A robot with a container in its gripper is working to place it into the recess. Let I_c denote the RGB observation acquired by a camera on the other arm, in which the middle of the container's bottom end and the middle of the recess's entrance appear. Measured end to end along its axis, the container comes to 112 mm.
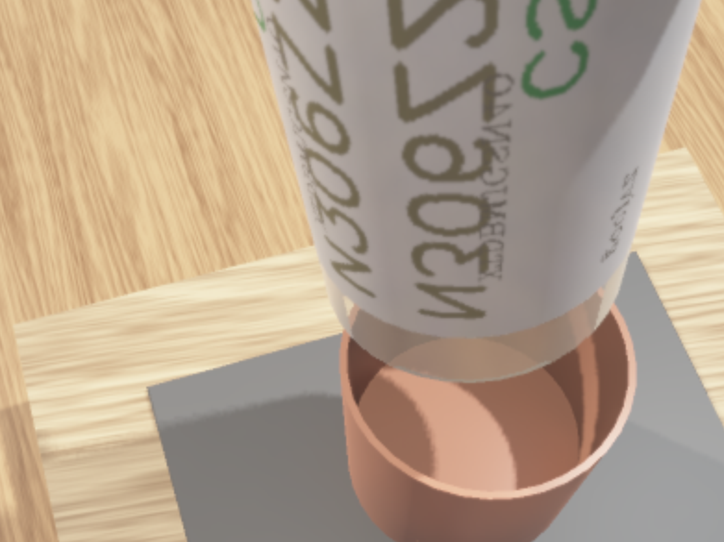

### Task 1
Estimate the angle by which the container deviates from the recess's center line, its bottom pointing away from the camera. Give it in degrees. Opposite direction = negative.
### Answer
-4
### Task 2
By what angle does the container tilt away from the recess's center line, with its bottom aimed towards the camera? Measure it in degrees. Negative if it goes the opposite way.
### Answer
4
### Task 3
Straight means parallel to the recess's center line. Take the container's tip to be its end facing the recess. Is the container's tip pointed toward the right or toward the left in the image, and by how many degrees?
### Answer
Toward the right, 8°
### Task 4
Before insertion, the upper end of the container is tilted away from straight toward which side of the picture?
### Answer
Left
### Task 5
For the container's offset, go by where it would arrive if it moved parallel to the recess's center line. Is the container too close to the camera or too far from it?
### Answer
Too far
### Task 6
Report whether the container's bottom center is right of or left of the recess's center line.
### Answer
Left
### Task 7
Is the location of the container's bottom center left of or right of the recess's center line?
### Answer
Left
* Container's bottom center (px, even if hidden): (470, 264)
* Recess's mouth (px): (487, 359)
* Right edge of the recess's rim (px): (627, 390)
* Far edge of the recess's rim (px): (514, 244)
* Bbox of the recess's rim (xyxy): [347, 241, 628, 491]
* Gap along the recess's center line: 20.3 mm
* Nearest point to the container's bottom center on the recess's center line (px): (503, 305)
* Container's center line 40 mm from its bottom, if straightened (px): (505, 87)
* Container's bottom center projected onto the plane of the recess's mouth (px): (459, 322)
